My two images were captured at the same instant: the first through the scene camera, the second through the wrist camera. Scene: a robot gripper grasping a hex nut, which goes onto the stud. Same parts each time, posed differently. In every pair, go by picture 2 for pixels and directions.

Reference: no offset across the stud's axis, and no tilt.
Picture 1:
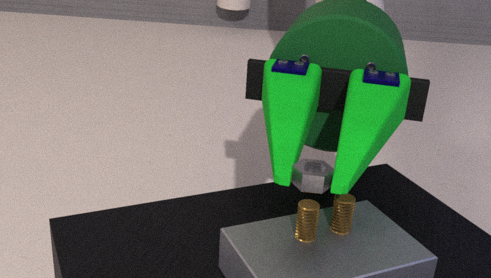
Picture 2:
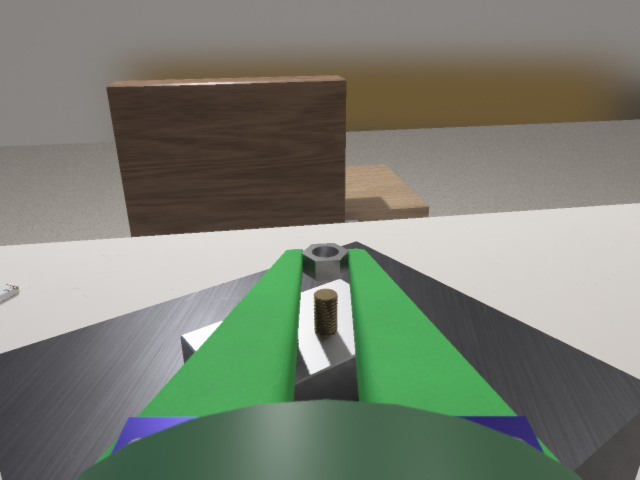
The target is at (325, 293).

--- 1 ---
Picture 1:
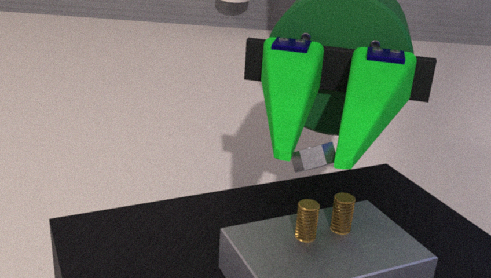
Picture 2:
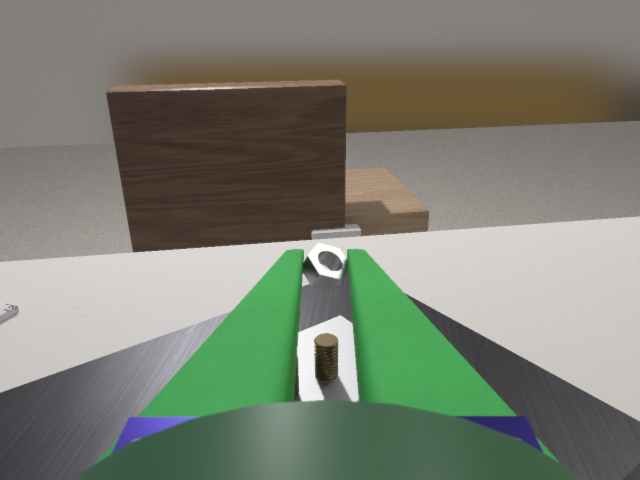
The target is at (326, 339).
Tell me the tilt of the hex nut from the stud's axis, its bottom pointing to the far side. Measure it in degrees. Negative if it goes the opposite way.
21.7
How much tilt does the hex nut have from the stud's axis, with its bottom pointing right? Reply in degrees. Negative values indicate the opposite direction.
-23.5
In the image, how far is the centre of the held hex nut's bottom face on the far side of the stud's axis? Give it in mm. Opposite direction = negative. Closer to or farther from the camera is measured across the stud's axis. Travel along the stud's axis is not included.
8.2
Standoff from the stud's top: 19.1 mm

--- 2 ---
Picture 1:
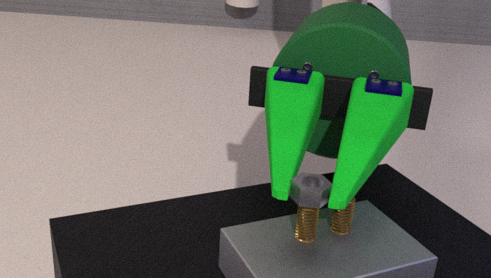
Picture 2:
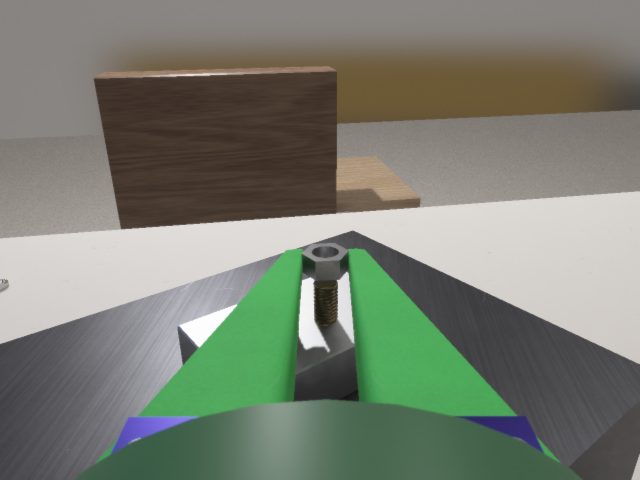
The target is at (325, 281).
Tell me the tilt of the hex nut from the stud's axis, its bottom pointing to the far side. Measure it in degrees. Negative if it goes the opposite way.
-0.3
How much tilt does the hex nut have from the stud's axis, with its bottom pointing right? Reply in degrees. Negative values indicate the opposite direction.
0.3
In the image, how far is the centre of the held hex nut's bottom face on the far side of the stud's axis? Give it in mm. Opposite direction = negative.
1.3
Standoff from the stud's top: 3.0 mm

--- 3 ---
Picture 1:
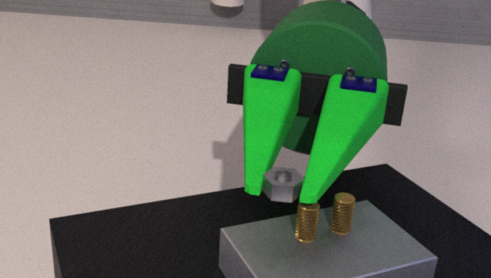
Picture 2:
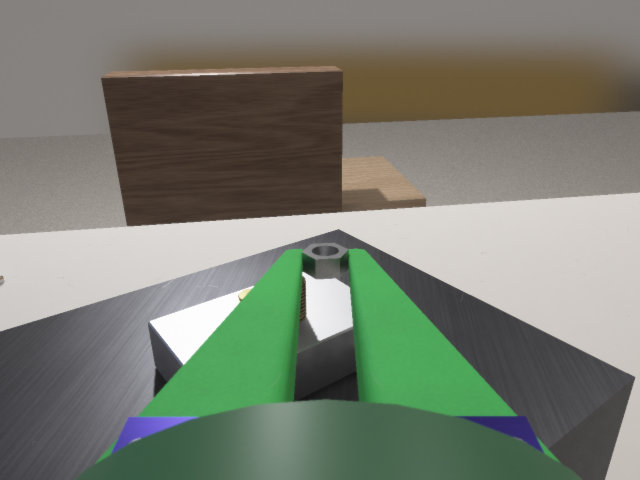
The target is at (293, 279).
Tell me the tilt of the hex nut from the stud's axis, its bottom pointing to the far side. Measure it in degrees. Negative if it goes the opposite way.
-3.1
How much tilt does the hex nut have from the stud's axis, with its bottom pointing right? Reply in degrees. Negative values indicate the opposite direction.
0.0
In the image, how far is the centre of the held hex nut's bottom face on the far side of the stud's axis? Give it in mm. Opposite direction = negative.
-0.4
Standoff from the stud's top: 3.0 mm

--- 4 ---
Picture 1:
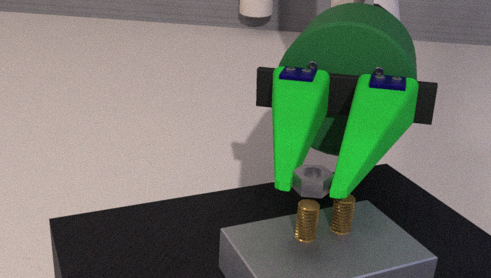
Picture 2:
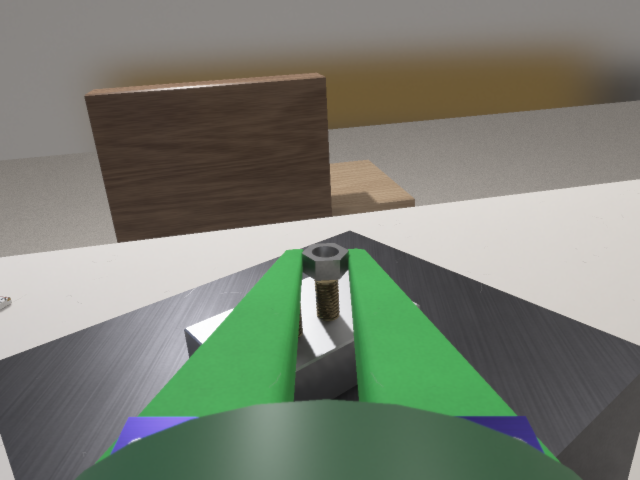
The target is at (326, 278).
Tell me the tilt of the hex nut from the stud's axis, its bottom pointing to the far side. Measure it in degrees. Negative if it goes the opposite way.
-0.1
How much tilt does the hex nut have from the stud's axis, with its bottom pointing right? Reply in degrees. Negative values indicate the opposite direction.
-2.4
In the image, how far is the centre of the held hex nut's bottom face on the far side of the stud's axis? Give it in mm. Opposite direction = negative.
-3.5
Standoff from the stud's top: 4.3 mm

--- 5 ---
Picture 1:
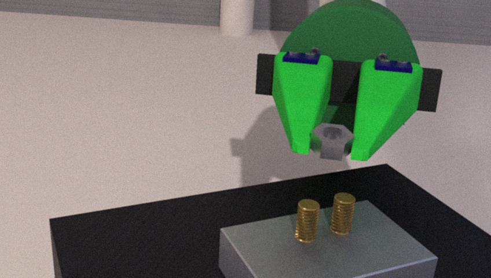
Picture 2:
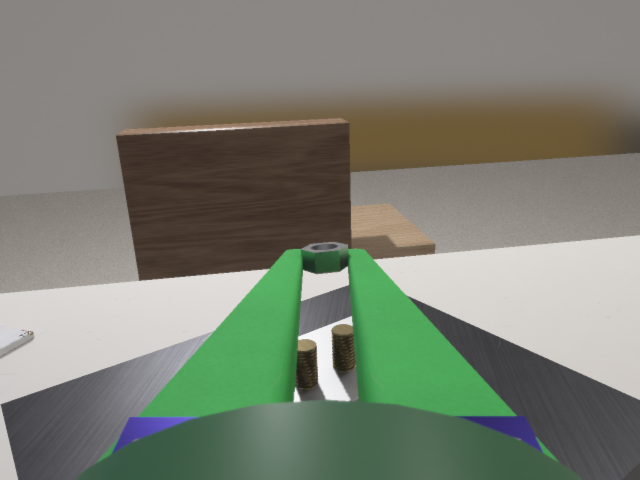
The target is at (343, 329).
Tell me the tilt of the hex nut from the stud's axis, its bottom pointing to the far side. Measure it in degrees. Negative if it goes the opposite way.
-7.0
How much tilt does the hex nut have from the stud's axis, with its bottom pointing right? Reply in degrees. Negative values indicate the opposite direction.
2.5
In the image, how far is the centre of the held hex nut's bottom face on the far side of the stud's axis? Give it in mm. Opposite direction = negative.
-0.8
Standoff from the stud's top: 22.0 mm
